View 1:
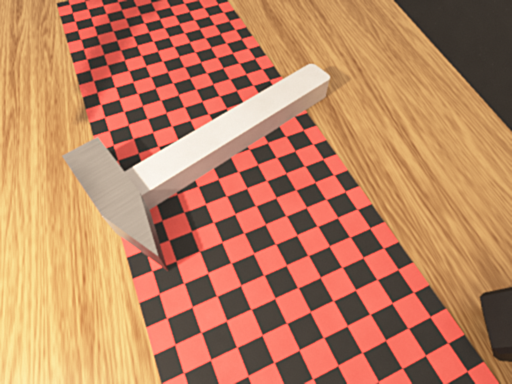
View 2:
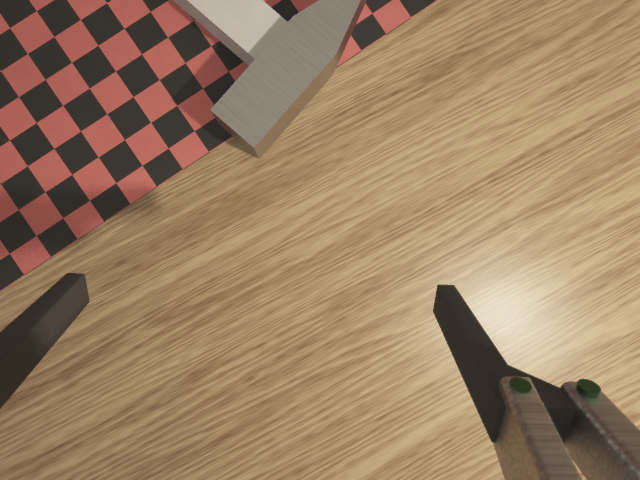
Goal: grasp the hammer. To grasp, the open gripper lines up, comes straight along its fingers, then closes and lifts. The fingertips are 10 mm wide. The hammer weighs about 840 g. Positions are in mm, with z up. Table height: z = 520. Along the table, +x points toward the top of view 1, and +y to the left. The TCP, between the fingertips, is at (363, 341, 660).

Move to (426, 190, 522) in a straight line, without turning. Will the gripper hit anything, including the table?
Yes
